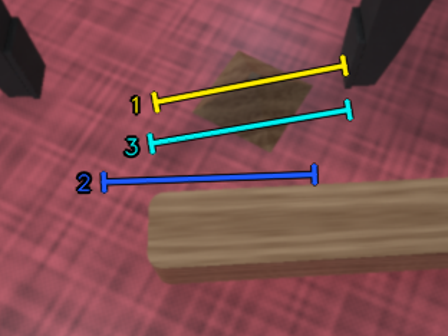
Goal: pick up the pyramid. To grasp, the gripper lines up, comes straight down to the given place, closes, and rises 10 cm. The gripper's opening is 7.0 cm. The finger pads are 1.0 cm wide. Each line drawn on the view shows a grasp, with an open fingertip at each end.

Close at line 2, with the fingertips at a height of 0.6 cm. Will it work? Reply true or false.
false
